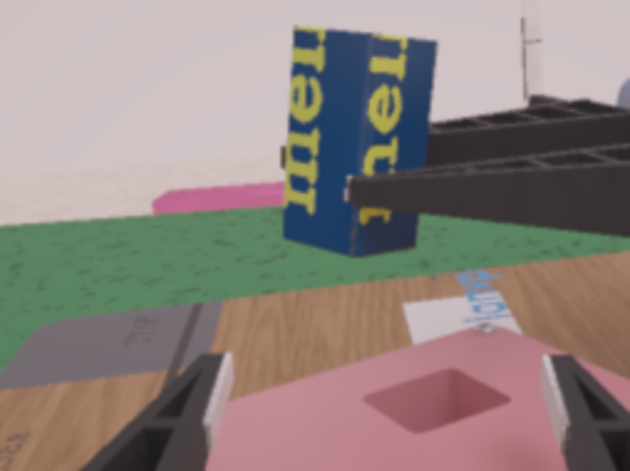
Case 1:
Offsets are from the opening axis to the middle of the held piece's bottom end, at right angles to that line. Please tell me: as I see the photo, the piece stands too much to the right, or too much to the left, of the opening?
Too much to the left
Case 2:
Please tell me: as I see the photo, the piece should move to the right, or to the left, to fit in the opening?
To the right
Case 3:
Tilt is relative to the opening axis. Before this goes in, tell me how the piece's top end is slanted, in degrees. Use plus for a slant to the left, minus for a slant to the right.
-12°
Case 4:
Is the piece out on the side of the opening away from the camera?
Yes
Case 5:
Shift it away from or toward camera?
Toward
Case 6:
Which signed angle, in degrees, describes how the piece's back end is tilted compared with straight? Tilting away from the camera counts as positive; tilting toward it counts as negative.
+3°
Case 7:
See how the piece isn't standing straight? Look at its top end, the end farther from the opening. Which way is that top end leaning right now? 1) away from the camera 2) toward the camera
1
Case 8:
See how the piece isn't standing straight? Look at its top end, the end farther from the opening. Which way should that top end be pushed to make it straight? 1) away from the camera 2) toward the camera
2
